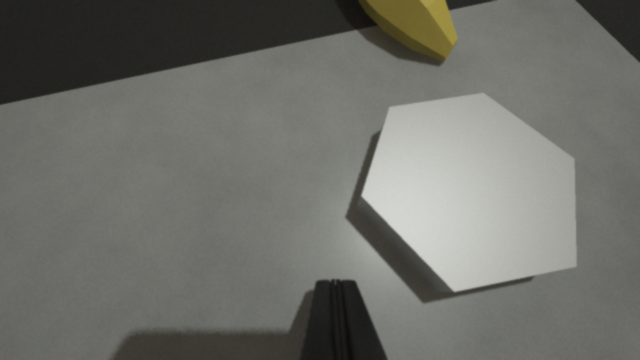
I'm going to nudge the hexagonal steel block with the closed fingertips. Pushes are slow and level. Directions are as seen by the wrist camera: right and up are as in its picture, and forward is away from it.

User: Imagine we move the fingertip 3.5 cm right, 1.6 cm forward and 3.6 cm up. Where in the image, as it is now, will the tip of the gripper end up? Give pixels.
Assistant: [432, 166]

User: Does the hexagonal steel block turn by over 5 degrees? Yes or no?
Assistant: Yes

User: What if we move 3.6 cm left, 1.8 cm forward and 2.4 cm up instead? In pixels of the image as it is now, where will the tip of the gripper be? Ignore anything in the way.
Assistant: [233, 200]
